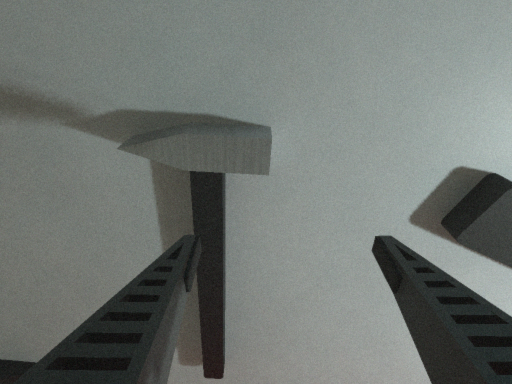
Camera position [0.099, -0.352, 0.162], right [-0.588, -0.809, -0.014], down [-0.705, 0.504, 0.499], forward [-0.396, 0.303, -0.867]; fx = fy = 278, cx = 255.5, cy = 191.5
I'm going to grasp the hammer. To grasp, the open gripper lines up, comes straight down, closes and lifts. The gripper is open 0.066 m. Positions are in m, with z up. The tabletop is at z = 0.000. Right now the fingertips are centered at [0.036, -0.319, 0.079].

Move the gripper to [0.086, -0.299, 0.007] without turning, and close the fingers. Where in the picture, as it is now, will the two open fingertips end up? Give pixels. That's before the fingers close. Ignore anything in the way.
[140, 118] and [257, 117]

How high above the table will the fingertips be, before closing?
0.007 m

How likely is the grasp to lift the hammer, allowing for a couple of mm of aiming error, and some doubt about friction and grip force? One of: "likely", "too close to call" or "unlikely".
unlikely

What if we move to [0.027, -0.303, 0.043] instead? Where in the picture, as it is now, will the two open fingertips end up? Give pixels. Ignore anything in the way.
[201, 222] and [327, 223]

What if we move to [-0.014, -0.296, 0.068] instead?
[237, 309] and [365, 310]

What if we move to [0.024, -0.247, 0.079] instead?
[104, 325] and [241, 326]

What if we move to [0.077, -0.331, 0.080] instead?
[141, 145] and [354, 144]

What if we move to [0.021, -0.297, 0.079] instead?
[187, 288] and [340, 289]

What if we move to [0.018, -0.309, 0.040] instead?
[222, 225] and [344, 225]

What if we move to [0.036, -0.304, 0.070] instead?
[178, 243] and [332, 244]

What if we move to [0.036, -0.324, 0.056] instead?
[218, 204] and [365, 204]
